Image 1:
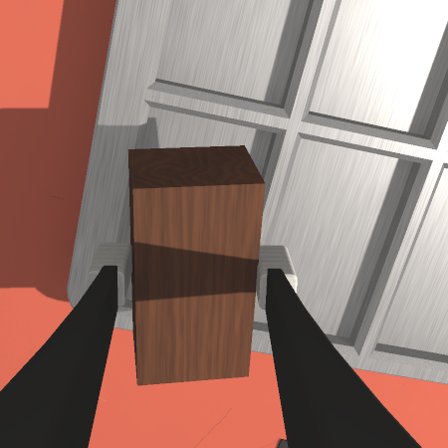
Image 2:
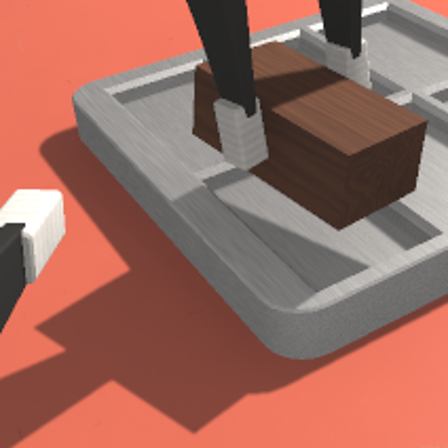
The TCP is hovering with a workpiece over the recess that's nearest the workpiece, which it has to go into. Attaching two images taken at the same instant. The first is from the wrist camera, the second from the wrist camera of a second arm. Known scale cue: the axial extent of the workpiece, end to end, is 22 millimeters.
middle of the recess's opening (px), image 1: [189, 225]
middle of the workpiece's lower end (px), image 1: [185, 244]
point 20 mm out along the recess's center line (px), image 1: [191, 256]
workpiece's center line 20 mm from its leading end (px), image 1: [195, 287]
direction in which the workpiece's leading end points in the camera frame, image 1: [-0.13, -0.45, 0.88]
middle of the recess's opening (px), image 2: [309, 201]
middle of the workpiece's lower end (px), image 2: [300, 161]
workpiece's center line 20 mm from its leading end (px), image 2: [307, 98]
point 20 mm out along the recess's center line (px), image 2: [305, 141]
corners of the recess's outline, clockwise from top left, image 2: [200, 174], [302, 136], [433, 232], [318, 285]
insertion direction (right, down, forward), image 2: [0.06, 0.88, 0.48]
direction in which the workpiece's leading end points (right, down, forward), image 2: [-0.10, 0.87, 0.48]
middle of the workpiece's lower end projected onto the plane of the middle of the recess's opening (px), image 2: [303, 203]
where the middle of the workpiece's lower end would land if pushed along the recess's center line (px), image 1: [183, 223]
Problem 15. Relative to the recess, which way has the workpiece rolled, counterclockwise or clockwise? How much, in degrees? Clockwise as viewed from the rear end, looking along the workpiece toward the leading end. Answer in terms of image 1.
counterclockwise, 12°
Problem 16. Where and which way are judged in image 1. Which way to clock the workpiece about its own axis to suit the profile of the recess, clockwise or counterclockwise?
clockwise
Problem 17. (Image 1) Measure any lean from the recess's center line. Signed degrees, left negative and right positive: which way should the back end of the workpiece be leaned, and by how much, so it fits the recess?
-6°
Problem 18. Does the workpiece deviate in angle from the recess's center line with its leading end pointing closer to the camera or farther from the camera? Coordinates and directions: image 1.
closer
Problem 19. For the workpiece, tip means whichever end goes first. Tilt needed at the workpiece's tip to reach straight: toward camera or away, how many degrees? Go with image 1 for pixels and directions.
Away, 7°
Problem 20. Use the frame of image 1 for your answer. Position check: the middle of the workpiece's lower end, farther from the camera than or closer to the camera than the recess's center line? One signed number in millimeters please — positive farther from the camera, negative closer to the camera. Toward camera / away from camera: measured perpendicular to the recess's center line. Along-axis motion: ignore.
-0.8
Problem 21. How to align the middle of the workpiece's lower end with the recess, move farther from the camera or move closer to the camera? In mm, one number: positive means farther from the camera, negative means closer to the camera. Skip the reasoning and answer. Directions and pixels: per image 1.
0.8
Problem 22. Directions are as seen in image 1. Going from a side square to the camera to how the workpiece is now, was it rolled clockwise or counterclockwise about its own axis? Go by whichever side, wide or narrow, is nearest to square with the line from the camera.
clockwise
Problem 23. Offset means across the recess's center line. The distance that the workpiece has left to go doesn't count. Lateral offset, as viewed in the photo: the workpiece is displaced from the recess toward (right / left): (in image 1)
Left
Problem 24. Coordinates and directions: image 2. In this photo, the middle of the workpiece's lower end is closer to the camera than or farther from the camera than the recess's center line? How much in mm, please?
closer, 0.6 mm
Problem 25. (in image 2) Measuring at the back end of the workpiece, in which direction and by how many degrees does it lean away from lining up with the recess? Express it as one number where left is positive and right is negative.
-9°
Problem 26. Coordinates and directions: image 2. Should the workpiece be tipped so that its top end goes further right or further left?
left
